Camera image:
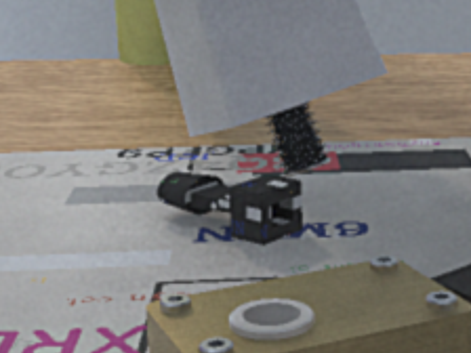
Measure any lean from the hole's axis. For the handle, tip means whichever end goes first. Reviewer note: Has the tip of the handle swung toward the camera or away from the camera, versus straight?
The tip has swung 10° toward the camera.
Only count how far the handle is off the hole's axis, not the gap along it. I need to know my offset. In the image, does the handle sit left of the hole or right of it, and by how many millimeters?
Right of it, 8 mm
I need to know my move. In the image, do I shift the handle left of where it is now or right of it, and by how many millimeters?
Left of it, 8 mm
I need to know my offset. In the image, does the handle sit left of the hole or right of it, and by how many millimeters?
Right of it, 8 mm
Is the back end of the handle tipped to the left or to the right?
left
